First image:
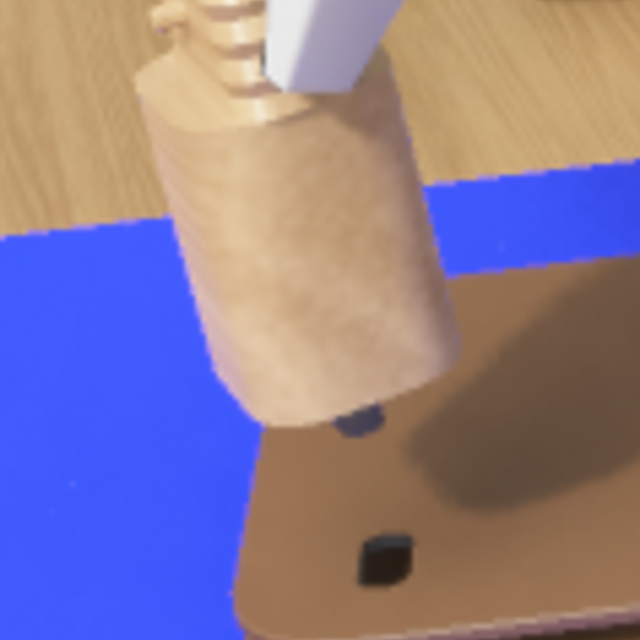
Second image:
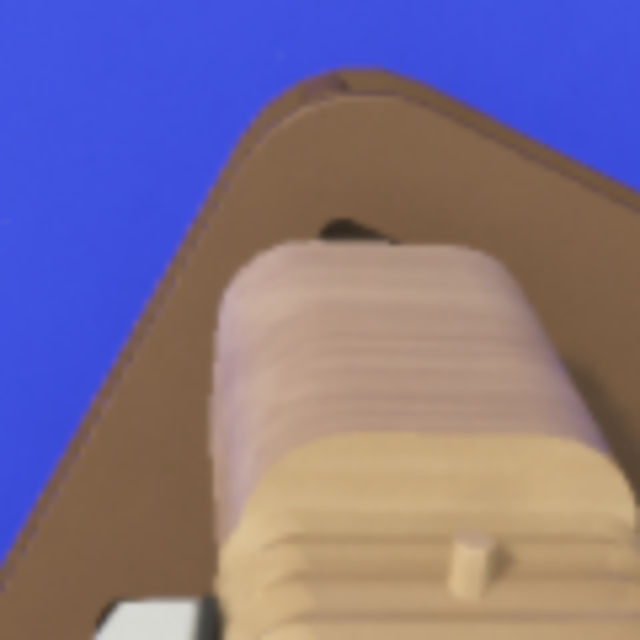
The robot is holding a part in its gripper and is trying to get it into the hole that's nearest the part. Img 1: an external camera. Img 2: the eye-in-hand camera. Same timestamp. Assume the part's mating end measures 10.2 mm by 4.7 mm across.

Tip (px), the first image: (353, 417)
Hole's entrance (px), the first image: (385, 560)
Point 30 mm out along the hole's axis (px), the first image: (337, 309)
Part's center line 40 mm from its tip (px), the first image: (259, 63)
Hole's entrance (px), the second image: (368, 259)
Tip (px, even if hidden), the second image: (360, 337)
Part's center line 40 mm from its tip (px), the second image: (436, 605)
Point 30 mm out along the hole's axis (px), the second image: (397, 417)
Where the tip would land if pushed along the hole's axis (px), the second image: (346, 247)
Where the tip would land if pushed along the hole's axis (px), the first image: (383, 572)
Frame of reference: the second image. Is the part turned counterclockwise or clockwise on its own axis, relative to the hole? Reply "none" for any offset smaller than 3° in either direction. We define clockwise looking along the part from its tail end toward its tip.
Counterclockwise
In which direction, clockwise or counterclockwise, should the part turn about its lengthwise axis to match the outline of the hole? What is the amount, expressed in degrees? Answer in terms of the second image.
Clockwise, 23°
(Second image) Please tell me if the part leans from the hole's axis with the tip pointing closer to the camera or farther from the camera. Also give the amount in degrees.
Farther, 2°
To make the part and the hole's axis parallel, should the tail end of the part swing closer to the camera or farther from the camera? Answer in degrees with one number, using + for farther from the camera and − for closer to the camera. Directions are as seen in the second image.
+2
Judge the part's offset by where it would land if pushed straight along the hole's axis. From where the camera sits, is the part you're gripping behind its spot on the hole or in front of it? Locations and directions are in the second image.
In front
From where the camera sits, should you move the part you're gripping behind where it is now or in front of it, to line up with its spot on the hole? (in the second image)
Behind
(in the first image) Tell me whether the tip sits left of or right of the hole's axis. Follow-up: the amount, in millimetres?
Left, 0.5 mm
